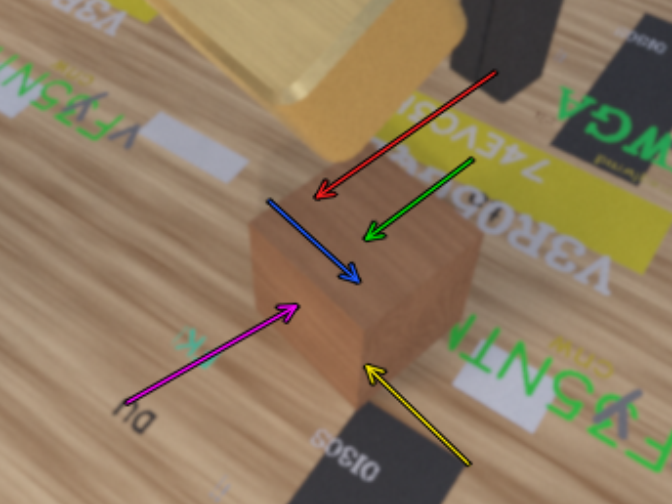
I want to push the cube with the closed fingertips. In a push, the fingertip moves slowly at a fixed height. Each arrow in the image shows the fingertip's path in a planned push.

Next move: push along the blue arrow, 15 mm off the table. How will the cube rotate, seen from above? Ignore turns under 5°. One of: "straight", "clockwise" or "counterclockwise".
straight
